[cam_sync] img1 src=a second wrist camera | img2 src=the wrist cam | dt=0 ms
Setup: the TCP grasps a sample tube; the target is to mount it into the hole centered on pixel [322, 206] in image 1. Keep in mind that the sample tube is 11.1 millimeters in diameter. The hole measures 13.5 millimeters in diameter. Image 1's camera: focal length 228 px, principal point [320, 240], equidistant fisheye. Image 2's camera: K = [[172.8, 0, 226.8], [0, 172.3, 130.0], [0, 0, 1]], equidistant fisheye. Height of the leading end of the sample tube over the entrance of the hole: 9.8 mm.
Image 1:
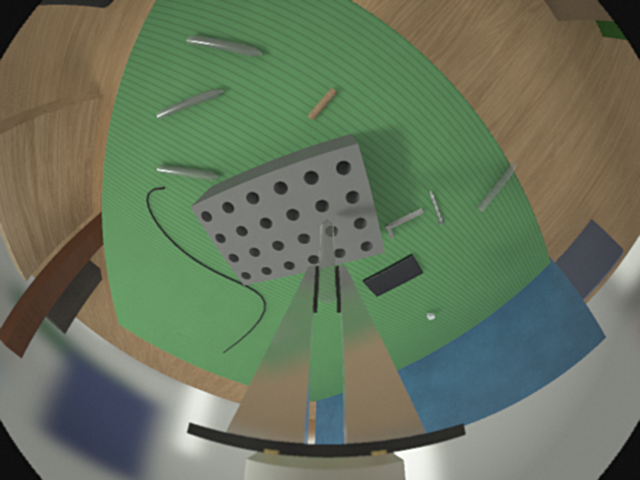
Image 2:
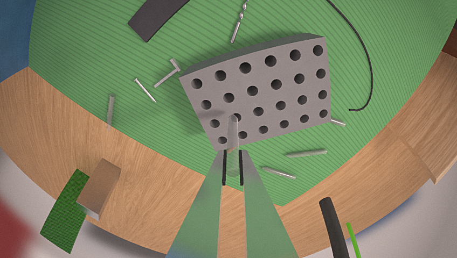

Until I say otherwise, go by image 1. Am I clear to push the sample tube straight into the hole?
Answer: Not yet. Move the sample tube 4.6 mm left and 9.6 mm closer to the camera. Then guide it straight in.
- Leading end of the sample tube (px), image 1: [327, 220]
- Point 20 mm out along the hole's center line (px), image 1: [321, 216]
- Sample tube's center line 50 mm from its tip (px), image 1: [327, 255]
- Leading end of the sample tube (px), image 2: [232, 115]
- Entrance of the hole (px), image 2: [236, 117]
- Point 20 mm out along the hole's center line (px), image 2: [236, 126]
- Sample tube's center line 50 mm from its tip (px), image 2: [232, 141]
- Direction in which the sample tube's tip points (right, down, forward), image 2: [0.02, -0.58, 0.81]
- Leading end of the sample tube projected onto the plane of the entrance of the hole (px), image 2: [232, 111]
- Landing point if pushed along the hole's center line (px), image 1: [327, 215]
